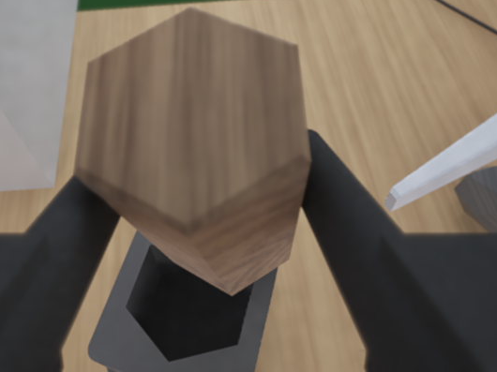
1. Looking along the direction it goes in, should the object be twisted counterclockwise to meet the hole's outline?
No.
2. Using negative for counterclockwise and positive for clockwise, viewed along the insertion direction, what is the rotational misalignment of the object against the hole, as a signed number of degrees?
-17°
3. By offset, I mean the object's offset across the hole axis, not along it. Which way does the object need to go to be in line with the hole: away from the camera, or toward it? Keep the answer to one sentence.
It needs to go toward the camera.
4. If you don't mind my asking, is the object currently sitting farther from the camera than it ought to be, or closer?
farther
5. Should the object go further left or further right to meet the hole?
left
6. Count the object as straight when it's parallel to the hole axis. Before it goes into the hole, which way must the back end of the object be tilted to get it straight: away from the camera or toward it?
The back end must be tilted 7° away from the camera.
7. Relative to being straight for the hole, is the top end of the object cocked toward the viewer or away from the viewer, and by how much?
Toward the viewer, 7°
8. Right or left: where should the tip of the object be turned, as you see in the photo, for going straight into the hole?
left
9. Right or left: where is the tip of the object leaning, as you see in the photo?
right
